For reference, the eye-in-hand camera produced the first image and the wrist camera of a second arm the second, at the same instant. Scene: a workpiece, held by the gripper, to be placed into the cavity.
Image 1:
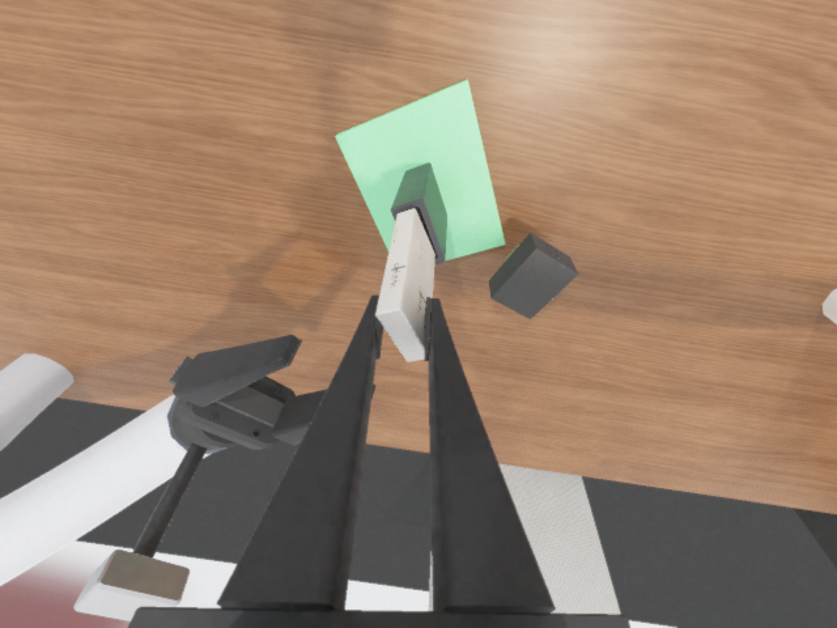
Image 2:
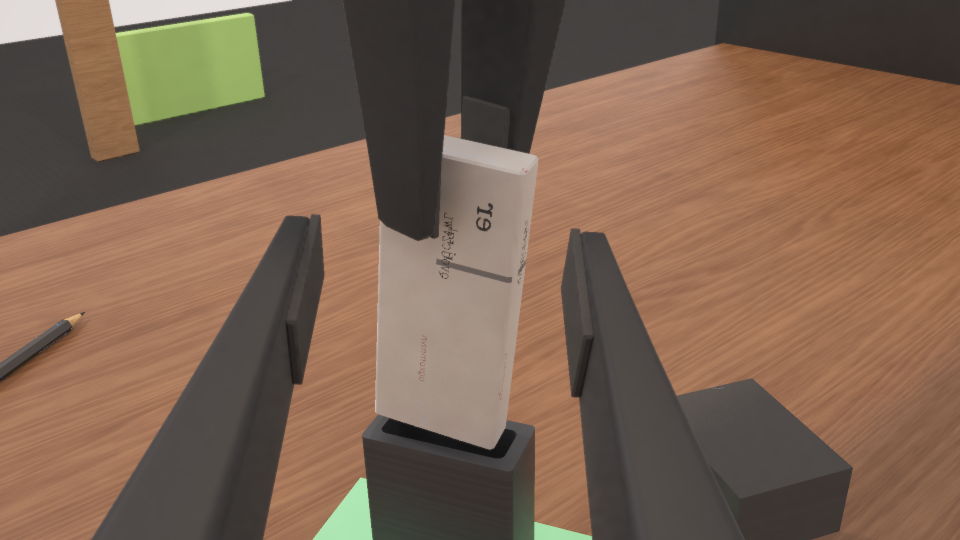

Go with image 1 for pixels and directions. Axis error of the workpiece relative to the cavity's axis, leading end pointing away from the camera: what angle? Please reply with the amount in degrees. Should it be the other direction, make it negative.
-7

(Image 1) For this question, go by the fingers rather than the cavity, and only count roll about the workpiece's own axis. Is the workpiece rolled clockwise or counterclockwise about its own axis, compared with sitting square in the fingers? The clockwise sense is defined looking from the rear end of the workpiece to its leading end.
Counterclockwise

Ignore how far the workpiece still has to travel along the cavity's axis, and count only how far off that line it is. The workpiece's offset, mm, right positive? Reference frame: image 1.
-1 mm

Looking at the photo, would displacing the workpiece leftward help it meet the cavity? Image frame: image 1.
No

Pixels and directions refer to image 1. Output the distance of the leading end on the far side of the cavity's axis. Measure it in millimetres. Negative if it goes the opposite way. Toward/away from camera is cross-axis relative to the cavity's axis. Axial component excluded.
-2

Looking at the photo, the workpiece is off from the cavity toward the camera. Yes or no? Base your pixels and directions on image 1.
Yes

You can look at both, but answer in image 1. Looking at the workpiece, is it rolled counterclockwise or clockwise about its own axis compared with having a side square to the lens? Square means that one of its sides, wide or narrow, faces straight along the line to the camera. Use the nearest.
Counterclockwise

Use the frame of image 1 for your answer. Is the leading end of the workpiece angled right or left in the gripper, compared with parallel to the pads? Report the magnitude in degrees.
Right, 3 degrees

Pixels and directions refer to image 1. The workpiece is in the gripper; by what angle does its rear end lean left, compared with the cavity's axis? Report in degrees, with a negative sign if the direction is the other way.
-2

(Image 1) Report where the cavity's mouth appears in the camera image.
[419, 236]

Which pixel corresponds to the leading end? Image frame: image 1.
[417, 235]

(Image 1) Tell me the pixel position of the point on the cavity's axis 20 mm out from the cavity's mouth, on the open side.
[416, 251]

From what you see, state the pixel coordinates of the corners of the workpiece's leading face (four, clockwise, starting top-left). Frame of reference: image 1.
[397, 214], [414, 208], [434, 255], [419, 259]

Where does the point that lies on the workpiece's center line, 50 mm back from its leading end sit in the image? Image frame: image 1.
[410, 285]

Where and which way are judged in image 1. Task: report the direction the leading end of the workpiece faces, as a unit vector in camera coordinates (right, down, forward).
[0.07, -0.72, 0.69]

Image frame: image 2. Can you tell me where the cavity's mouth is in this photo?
[448, 431]

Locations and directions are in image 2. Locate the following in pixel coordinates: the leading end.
[440, 420]

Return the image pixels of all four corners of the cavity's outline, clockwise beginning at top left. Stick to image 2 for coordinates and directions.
[399, 405], [518, 431], [502, 460], [378, 431]

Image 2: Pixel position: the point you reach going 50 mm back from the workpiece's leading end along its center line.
[450, 277]

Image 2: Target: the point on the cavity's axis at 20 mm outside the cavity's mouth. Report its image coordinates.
[446, 375]

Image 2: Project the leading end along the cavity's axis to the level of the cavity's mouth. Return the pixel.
[440, 429]

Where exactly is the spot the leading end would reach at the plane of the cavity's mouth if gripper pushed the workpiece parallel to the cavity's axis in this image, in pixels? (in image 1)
[417, 233]
